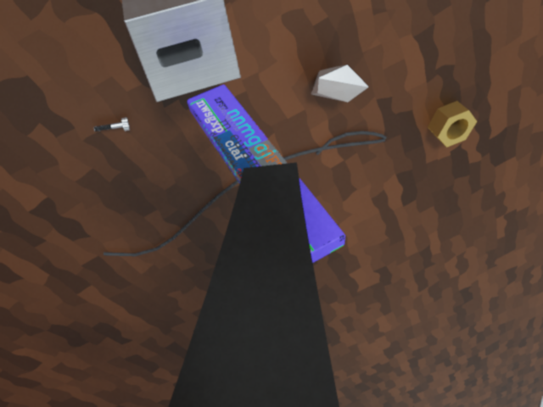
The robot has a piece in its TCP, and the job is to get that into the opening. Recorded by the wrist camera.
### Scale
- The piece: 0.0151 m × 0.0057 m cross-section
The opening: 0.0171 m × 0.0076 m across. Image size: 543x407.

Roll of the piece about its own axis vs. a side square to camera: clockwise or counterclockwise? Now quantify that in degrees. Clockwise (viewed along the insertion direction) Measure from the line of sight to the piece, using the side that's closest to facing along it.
17.3 deg clockwise
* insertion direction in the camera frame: [-0.29, -0.65, 0.70]
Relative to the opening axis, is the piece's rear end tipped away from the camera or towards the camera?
away
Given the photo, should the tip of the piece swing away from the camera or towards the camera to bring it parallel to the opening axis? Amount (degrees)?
9.7 deg away
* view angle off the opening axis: 23.1 deg
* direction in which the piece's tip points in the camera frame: [-0.48, -0.68, 0.55]
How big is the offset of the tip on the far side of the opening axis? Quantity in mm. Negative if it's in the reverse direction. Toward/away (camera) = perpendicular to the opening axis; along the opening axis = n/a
10.3
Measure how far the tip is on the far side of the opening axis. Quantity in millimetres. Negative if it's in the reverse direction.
10.3
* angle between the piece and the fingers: 30.3 deg
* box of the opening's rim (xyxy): [154, 37, 204, 68]
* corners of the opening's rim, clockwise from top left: [154, 49], [199, 37], [204, 56], [161, 68]
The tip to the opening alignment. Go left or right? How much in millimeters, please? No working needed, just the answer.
4.0 mm left
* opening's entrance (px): [180, 53]
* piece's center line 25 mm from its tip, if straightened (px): [221, 134]
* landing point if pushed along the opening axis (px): [198, 74]
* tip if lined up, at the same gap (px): [187, 75]
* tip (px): [207, 97]
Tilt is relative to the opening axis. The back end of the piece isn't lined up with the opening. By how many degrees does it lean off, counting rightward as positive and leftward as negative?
+10.8°
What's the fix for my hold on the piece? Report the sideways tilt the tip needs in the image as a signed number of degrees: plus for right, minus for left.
10.8°
